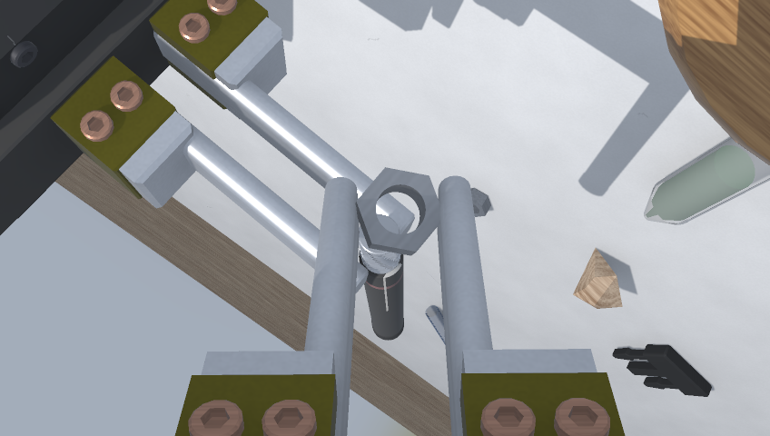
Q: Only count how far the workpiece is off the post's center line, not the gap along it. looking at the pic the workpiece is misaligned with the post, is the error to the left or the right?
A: to the right
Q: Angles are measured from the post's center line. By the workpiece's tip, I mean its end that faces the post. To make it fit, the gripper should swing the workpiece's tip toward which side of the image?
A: Right
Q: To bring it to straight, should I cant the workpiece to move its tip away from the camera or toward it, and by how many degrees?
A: Tip toward the camera, 9°
